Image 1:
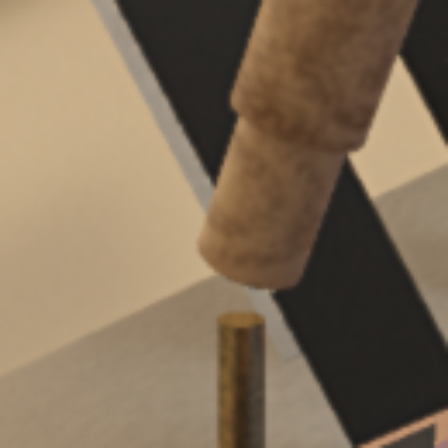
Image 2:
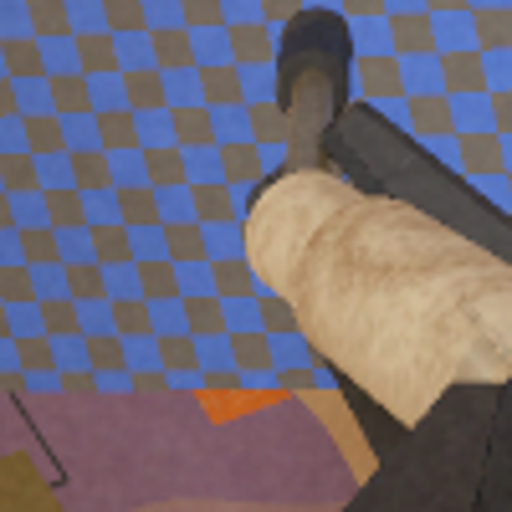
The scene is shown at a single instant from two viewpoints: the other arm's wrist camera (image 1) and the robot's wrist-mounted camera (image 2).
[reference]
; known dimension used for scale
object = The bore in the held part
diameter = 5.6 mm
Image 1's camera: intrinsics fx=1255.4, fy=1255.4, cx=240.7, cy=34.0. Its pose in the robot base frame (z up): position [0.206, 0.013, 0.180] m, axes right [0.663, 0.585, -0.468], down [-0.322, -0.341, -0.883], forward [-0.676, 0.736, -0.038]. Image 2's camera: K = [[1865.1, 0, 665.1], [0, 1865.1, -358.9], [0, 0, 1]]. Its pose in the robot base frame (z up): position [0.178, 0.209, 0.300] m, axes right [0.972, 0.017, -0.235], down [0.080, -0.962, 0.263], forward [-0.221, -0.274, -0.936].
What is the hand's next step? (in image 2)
Tilt the held part's rear end 22° left and 3° farther from the camera, pivoting on its leading end. Move the held part 1.2 mm farther from the camera. Then slide it straight on.
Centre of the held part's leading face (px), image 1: [248, 260]
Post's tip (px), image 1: [241, 318]
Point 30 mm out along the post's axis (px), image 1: [241, 37]
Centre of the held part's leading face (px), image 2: [301, 230]
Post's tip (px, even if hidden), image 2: [303, 224]
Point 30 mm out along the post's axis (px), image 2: [295, 333]
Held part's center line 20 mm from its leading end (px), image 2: [382, 288]
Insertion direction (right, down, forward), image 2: [-0.17, 0.00, 0.99]
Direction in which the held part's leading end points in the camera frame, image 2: [-0.52, 0.01, 0.85]
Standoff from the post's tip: 6.0 mm
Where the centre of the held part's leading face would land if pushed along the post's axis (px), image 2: [303, 211]
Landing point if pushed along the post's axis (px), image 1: [248, 316]
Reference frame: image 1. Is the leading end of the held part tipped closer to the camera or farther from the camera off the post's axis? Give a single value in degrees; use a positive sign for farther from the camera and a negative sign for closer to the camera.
13
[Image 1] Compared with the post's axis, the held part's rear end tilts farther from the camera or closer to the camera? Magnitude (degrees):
13° closer
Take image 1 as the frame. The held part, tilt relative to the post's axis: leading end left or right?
Left
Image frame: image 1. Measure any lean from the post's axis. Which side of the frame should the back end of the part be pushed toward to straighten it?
Left
